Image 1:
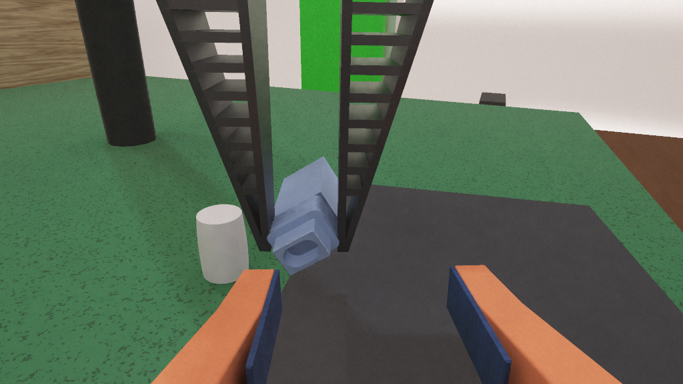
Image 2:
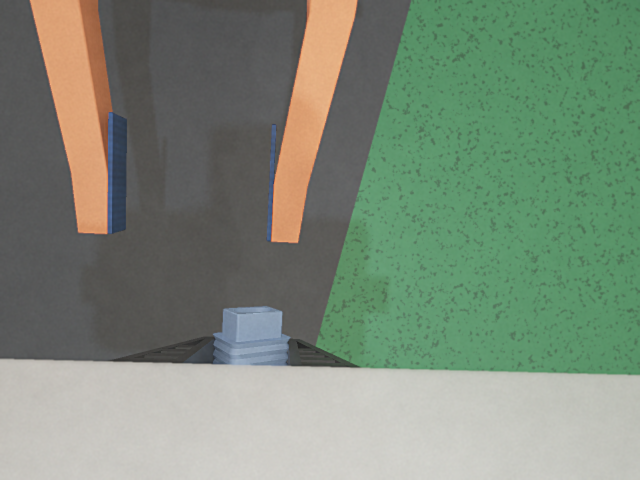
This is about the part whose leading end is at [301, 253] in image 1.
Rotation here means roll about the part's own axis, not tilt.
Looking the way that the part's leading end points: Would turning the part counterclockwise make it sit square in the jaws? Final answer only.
Yes
